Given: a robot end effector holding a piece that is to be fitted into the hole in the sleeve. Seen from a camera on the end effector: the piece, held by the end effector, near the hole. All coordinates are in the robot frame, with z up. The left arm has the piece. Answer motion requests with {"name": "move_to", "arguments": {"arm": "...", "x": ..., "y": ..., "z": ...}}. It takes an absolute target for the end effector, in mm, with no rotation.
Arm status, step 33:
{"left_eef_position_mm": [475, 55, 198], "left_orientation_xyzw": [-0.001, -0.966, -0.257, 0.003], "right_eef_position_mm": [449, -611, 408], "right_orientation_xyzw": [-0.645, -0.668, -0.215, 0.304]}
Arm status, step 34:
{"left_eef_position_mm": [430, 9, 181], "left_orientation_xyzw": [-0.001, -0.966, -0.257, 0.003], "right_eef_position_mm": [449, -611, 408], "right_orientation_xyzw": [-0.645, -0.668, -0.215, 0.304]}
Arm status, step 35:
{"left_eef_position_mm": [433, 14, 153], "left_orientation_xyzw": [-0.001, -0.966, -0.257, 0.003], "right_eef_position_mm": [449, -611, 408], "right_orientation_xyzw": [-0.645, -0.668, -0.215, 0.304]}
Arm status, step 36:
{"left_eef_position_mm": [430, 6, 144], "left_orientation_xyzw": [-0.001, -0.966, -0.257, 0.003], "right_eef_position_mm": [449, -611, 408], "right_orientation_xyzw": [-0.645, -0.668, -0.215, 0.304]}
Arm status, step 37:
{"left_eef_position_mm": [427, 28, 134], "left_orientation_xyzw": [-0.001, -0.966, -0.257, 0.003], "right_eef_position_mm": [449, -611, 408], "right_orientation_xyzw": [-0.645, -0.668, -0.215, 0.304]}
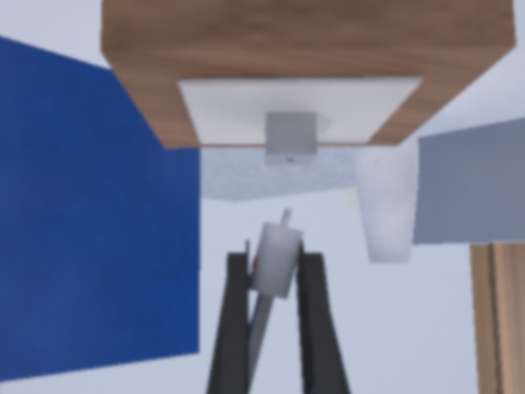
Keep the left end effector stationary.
{"name": "move_to", "arguments": {"arm": "left", "x": 427, "y": 28, "z": 134}}
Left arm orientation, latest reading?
[-0.001, -0.966, -0.257, 0.003]
